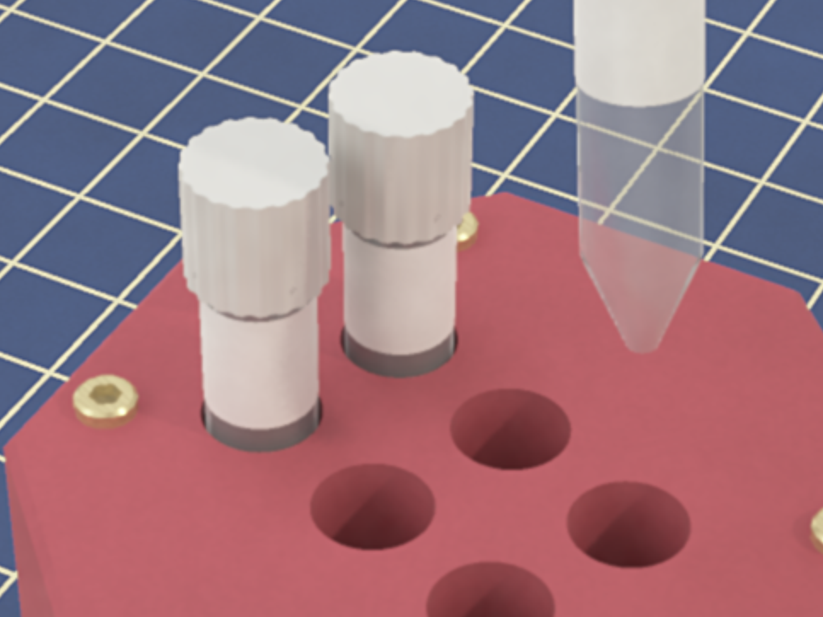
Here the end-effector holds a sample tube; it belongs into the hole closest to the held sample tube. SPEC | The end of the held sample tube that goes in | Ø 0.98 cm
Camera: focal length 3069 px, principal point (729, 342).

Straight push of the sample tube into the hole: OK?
Not yet. Swing the sample tube's top 4° right and 9° toward the camera, pivoting on its lower end. Move the sample tube 0.0011 m away from the camera. Then slide it straight in.
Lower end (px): (642, 345)
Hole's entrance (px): (628, 524)
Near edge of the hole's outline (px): (625, 568)
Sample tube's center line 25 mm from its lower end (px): (639, 66)
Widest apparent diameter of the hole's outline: 124 px
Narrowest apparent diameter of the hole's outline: 87 px
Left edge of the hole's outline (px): (566, 519)
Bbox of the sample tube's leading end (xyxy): [627, 337, 657, 353]
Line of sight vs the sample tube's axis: 59°
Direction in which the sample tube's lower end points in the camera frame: [-0.01, 0.85, 0.52]
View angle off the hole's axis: 46°
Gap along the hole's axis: 0.0212 m
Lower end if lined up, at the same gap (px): (643, 336)
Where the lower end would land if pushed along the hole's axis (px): (628, 532)
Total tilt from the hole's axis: 10°
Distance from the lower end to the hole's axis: 0.0011 m
